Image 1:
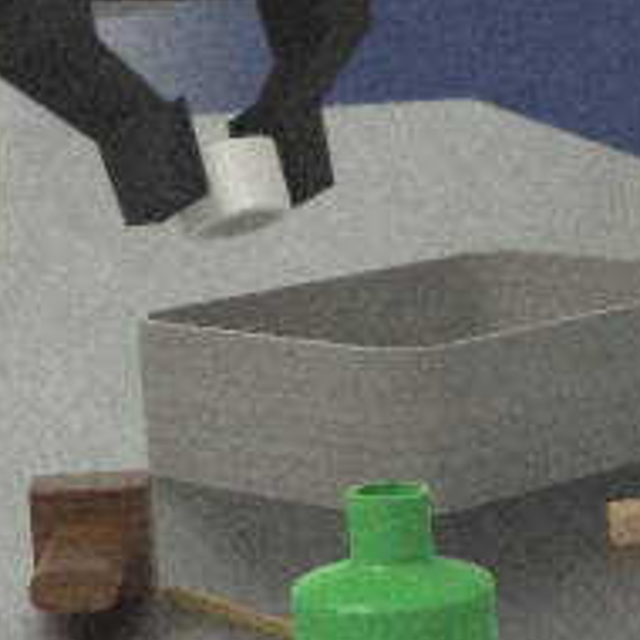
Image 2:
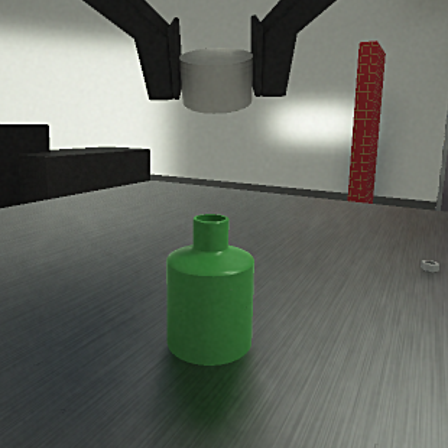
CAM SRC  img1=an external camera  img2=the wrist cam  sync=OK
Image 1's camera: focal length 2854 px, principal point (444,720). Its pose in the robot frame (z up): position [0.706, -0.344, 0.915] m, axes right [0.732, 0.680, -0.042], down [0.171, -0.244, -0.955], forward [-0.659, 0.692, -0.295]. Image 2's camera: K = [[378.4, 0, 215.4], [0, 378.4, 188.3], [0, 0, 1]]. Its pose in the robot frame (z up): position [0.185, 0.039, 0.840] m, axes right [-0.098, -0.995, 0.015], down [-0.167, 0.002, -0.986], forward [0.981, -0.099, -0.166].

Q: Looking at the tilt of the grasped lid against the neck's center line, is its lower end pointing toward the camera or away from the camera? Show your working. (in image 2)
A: If it were straight, the grasped lid would be seen about 93° from end-on
It's seen about 71° from end-on
Its top leans 93 - 71 = 22° toward the camera, so its lower end points away from the camera
Answer: Away
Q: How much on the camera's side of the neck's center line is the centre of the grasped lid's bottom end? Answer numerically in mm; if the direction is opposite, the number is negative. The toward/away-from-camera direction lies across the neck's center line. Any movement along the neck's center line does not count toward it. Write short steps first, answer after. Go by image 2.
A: Image 2: lower end at (217,101), neck at (210,218)
Image 1: lower end at (238,224), neck at (388,489)
Let g be the gap along the axis, d the offset away from image 2's camera, and s the offset to the right in image 2
s ≈ 1.7 mm
In image 2 it looks 35.8 mm out along the axis: 0.97 g + 0.24 d = 35.8
In image 1 it looks -25.9 mm across the axis (right is positive): 0.64 d - 0.77 s = -25.9
Solving: g = 46.4 mm, d = -38.4 mm
Answer: 38.4
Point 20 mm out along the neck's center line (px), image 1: (382,382)
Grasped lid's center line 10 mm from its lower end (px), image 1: (224,174)
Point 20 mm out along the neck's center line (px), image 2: (211,171)
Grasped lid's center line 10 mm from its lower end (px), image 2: (216,68)
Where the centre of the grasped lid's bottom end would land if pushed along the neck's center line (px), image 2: (215,246)
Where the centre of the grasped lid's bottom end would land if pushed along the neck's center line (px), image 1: (253,464)
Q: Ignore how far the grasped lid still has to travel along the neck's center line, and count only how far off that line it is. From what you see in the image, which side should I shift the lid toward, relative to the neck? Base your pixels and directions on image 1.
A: The right
